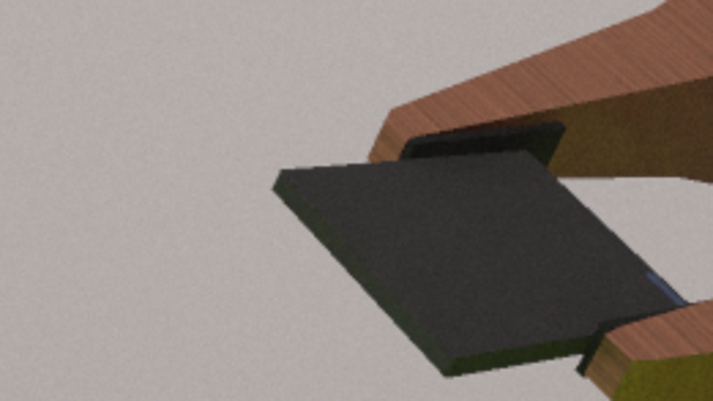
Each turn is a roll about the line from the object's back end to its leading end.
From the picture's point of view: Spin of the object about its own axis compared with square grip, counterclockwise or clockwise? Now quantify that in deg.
0 degrees
